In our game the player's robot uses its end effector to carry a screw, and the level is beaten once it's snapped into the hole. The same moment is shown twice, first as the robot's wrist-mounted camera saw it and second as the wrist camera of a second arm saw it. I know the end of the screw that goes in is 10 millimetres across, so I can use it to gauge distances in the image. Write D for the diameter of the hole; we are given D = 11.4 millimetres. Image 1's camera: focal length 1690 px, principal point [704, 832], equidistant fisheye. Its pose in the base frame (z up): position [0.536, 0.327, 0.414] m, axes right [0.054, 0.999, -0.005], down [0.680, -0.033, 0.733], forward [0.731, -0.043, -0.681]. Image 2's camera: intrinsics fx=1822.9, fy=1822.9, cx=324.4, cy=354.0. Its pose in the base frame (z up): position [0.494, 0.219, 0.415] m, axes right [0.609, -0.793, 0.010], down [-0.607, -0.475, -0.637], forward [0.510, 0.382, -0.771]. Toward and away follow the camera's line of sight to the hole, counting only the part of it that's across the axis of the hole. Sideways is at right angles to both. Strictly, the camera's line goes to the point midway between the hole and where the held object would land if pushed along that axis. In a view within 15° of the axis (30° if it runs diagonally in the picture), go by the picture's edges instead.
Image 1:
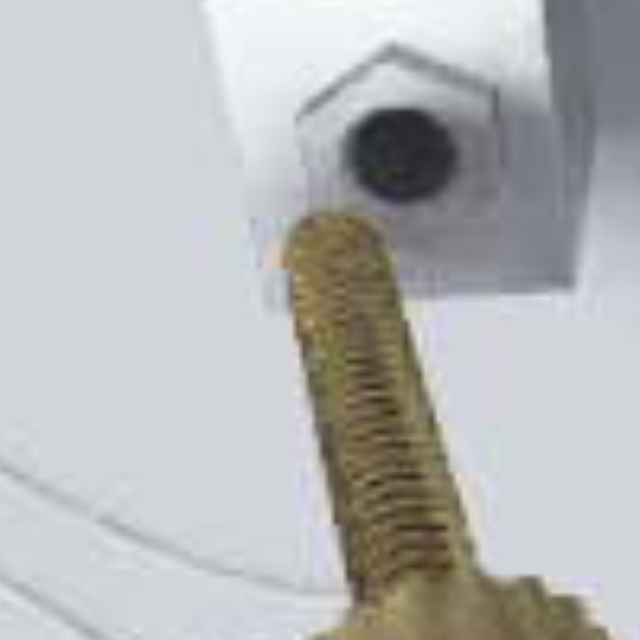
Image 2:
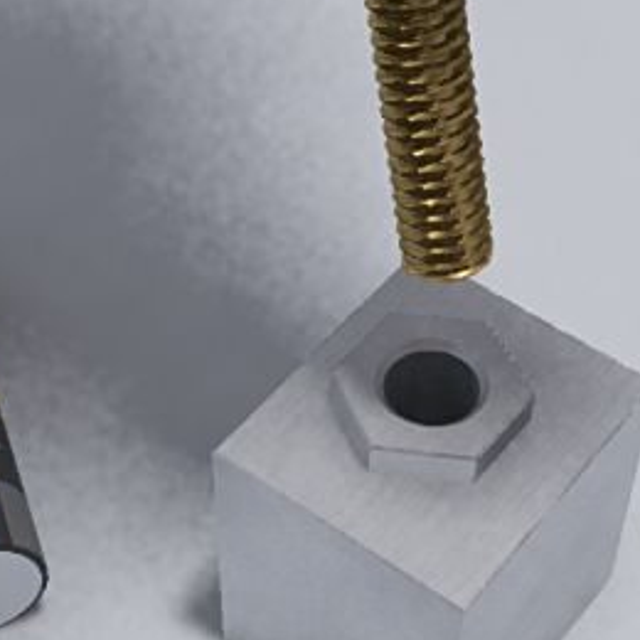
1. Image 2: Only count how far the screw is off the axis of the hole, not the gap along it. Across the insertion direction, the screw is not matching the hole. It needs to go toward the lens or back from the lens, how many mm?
Back from the lens, 3.3 mm.
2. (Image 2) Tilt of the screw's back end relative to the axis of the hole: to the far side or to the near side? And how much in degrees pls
15 degrees to the far side
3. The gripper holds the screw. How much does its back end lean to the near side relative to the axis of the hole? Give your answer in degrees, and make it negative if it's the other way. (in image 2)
-15
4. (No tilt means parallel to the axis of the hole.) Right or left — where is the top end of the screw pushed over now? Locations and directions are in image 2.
It is pushed over to the left.
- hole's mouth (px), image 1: [400, 161]
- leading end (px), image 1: [332, 249]
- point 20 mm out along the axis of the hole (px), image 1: [368, 246]
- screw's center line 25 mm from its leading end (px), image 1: [370, 405]
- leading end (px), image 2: [448, 259]
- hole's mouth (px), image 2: [431, 382]
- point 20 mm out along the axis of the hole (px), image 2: [442, 267]
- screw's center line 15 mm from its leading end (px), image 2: [432, 133]
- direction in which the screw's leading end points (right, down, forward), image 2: [0.15, 0.81, 0.56]
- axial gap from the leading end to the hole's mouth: 24.9 mm
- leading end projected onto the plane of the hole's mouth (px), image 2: [434, 405]
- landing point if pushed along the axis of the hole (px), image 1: [376, 142]
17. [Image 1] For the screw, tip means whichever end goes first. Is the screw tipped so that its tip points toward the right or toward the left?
Its tip points toward the left.
